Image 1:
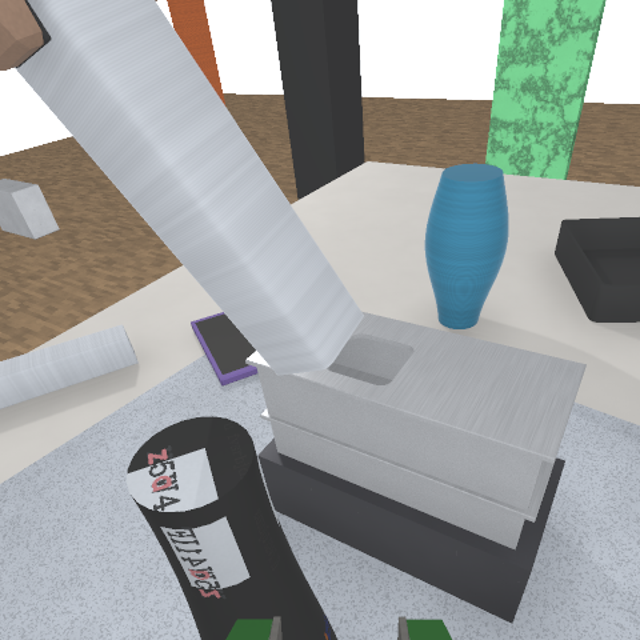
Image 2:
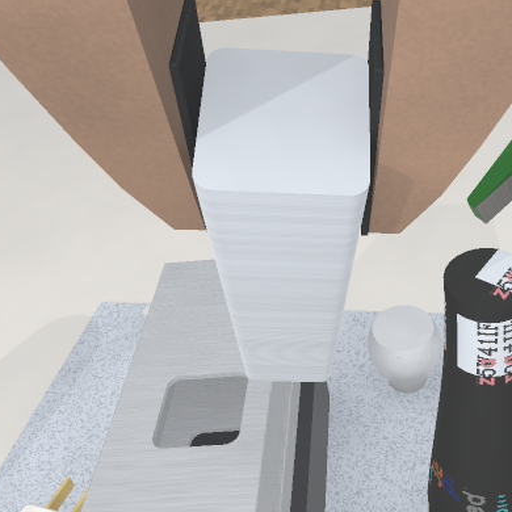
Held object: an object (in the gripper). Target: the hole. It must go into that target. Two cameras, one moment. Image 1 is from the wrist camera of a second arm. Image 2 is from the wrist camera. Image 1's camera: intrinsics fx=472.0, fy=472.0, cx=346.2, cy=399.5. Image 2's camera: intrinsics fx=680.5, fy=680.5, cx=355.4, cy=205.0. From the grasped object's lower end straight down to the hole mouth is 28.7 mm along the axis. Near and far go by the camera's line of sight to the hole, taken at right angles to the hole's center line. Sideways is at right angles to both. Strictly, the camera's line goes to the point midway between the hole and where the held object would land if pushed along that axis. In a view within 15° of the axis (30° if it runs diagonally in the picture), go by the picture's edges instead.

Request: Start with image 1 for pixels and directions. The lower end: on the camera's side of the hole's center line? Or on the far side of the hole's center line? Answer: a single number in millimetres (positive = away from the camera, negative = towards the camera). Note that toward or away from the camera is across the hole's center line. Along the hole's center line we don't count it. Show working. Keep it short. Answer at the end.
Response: Image 1: lower end at x=319, y=344, hole at x=370, y=357
Image 2: lower end at x=290, y=339, hole at x=201, y=408
Let g be the gap along the axis, d the offset away from image 1's camera, and s the offset to the right in image 1
s ≈ -17.5 mm
In image 1 it looks 5.0 mm out along the axis: 0.81 g + 0.59 d + 0.03 s = 5.0
In image 2 it looks 31.3 mm across the axis (right is positive): -0.99 d - 0.1 s = 31.3
Solving: g = 28.6 mm, d = -29.8 mm
Answer: -29.8
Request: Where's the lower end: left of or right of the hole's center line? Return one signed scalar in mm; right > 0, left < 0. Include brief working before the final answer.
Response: Lower end at x=319, y=344, hole at x=370, y=357
Gap along the axis ≈ 28.7 mm
Pushed straight in, it lands at x=328, y=411
Its miss has a component of 46.1 px left
Scale that way ≈ 2.63 px/mm
Offset = 46.1 / 2.63 = 17.5 mm
Answer: -17.5
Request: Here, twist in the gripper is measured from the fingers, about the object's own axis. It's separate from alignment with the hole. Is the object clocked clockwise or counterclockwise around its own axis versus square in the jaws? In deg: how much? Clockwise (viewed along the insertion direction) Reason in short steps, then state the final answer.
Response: Across its lower end, its midline runs from x=299, y=372 to x=337, y=318
Square in the fingers, that would run from x=299, y=372 to x=337, y=318
So it's rolled about 0°
Answer: 0°
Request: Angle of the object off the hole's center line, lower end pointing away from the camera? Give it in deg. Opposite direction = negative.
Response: -6
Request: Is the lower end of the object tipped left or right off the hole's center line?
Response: right
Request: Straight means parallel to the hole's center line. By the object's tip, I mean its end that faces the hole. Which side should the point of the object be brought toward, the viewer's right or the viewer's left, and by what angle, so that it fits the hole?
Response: The viewer's left, 28°
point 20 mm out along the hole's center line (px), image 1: x=368, y=314
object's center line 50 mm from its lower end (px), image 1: x=213, y=204
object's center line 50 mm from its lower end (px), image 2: x=288, y=282
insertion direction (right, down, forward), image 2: [0.11, 0.79, 0.60]
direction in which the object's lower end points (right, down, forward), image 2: [-0.08, 0.45, 0.89]
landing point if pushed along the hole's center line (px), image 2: x=304, y=398
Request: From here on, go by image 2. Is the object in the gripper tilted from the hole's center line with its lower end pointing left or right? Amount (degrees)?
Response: 0°
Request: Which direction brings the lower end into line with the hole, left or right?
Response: left
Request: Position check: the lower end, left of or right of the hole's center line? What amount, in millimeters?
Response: right, 32.6 mm
